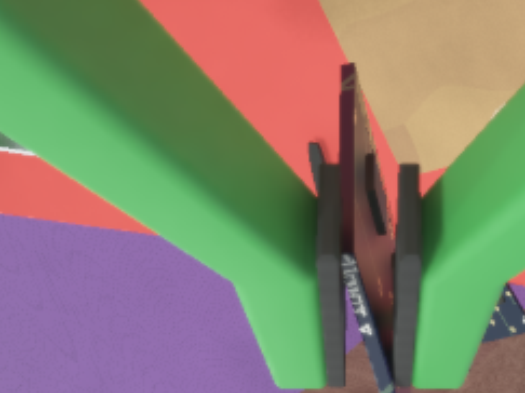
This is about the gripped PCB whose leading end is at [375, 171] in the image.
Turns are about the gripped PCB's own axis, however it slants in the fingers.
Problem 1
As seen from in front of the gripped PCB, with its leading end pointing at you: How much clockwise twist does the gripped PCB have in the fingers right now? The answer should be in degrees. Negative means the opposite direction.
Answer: +12
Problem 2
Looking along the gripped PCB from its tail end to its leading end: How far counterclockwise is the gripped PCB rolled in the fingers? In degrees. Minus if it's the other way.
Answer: +12
